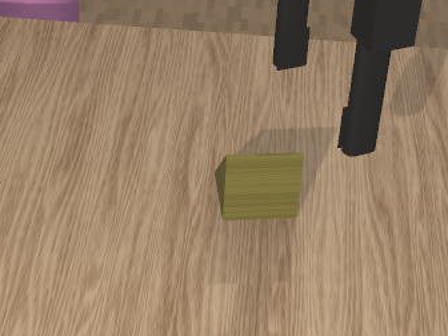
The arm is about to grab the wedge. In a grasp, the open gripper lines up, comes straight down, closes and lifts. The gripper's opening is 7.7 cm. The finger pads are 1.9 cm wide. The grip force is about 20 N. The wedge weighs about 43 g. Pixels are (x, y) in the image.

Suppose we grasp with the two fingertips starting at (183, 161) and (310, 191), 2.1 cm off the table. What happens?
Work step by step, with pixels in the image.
Way in: clear.
The fingers overlap it by 2.6 cm from their tips.
Width at the pads: 4.9 cm
Once gripped, the pads press on it about 10° from head-on.
Weight: about 43 g
Center of mass: (258, 181), 0.7 cm horizontally from the middle of where it's gripped
The pads can hold that.
Answer: It's held firmly, and lifts cleanly.
